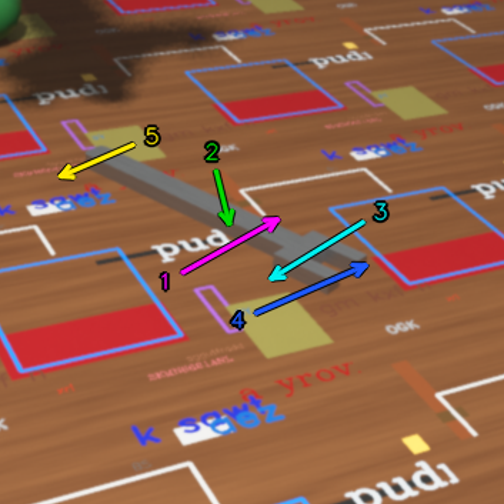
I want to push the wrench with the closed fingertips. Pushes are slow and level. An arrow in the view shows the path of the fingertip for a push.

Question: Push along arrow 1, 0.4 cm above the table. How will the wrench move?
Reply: It slides, and turns counterclockwise by about 20° (seen from above).
